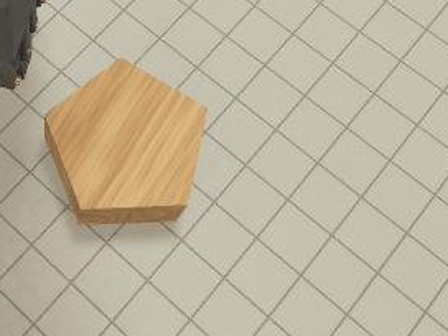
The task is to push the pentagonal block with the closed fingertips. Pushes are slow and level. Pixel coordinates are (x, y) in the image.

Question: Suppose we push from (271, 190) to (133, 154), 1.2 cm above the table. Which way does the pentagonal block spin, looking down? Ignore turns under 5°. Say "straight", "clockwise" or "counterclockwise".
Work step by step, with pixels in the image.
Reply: In the image, it goes mostly left.
The center of mass is at (124, 148).
The push's line passes through the center of mass.
Pushing left, through the center of mass, slides it with almost no turn.
Answer: straight
